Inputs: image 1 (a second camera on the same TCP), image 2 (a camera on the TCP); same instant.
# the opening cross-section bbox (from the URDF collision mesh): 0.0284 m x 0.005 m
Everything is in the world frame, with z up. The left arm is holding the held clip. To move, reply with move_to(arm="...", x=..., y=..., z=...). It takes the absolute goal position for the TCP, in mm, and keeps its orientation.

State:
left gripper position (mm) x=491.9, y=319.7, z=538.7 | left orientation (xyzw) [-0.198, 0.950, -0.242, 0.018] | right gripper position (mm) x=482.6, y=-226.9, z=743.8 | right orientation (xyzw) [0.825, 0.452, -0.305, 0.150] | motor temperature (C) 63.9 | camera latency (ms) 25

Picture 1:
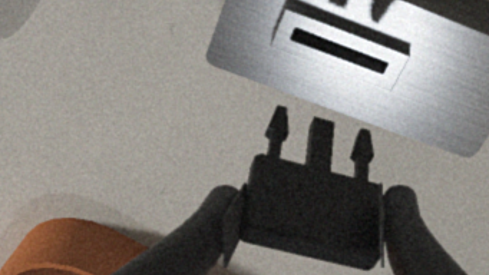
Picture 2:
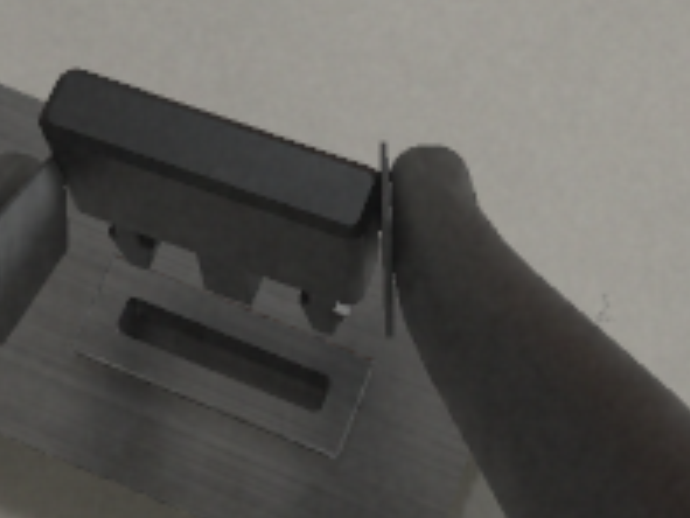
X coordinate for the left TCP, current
491.9

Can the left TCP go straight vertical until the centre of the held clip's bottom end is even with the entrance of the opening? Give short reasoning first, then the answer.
Now at x=491.9, y=319.7, z=538.7
Move by x=0.0, y=0.0, z=-26.2
x: 491.9 + 0.0 = 491.9
y: 319.7 + 0.0 = 319.7
z: 538.7 - 26.2 = 512.5
So: move_to(arm="left", x=491.9, y=319.7, z=512.5)
